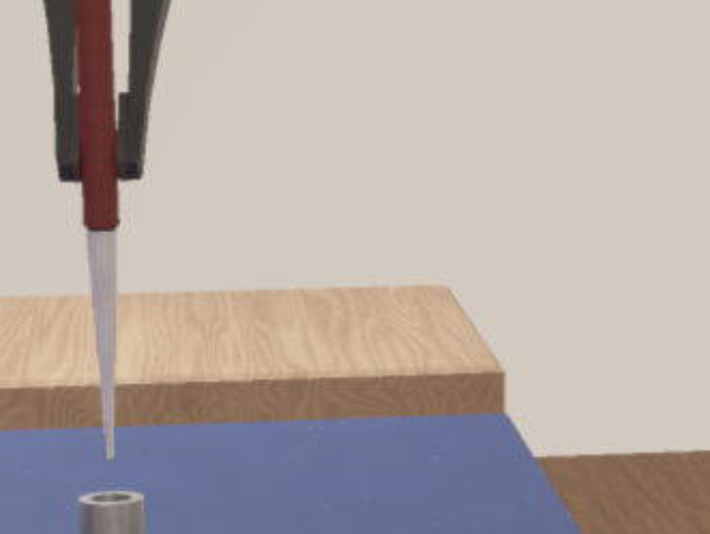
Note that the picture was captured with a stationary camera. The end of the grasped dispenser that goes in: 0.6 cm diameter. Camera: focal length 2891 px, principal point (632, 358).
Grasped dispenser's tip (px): (110, 457)
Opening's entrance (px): (111, 497)
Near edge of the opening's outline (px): (111, 502)
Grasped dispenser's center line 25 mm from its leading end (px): (105, 327)
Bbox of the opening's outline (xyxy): [90, 493, 131, 502]
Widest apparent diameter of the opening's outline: 41 px
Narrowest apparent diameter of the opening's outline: 8 px
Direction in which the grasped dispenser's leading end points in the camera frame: [0.01, 0.99, 0.16]
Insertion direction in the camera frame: [0.01, 0.99, 0.16]
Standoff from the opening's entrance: 6.6 mm
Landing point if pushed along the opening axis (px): (111, 491)
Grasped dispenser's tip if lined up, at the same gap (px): (109, 463)
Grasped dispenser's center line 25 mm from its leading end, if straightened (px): (105, 327)
